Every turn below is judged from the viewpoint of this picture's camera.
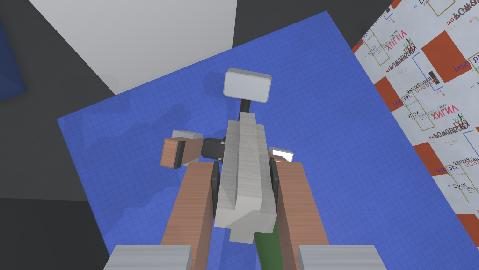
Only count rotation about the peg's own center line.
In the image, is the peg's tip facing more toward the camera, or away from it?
away

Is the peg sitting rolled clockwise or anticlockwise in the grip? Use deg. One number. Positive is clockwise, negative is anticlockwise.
9
